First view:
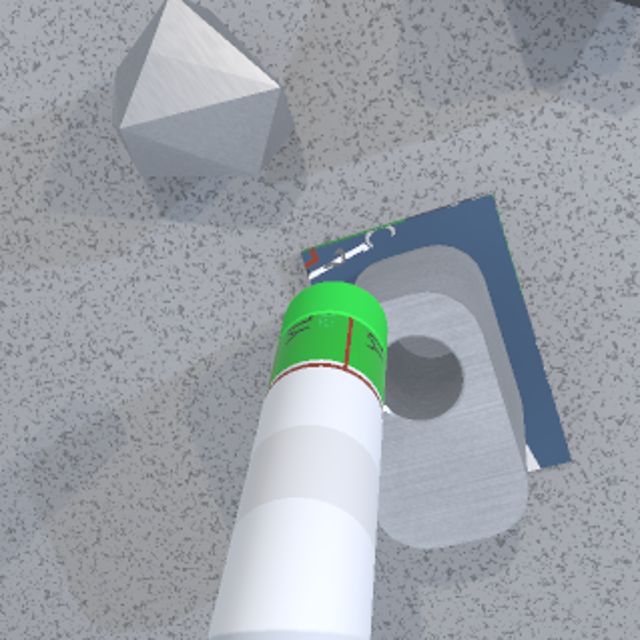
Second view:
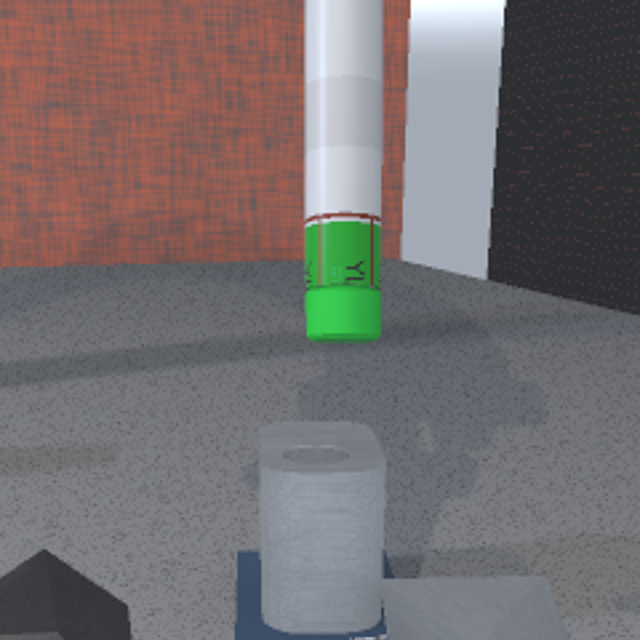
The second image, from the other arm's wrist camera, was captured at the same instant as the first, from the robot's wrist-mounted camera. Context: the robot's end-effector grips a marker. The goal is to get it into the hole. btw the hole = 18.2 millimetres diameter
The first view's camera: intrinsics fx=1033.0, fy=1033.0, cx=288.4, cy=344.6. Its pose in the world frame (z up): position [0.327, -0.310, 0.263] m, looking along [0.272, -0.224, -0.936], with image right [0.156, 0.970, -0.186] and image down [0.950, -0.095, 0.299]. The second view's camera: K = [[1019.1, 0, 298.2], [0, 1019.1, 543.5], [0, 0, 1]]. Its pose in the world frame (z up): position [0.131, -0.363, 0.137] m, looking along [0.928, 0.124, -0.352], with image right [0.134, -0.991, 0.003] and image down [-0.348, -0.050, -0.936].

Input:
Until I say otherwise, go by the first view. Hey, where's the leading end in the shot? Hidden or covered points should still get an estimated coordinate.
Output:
x=335, y=325
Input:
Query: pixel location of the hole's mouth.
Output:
x=417, y=379
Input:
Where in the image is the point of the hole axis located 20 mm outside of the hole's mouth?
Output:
x=410, y=415
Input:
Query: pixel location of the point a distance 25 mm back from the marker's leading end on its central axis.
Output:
x=323, y=408
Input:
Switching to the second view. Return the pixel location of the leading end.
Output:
x=343, y=340
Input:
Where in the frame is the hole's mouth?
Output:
x=316, y=454
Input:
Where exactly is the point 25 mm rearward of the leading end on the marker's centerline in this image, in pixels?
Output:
x=343, y=231
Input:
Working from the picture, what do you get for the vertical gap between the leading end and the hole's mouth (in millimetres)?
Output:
34 mm
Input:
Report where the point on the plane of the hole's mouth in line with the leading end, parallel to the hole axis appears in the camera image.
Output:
x=340, y=479
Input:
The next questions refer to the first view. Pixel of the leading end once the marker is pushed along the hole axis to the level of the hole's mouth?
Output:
x=360, y=277
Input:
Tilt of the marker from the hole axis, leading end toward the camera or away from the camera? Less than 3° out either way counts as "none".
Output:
toward
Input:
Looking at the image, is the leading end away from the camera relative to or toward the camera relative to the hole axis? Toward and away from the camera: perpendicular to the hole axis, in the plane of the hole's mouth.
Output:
toward
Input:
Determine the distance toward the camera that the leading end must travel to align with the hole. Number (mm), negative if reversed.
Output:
-17
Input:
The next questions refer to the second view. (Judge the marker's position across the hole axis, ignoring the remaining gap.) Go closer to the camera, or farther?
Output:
Farther.
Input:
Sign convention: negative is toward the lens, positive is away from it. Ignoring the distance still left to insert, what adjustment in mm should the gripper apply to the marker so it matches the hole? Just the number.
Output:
23
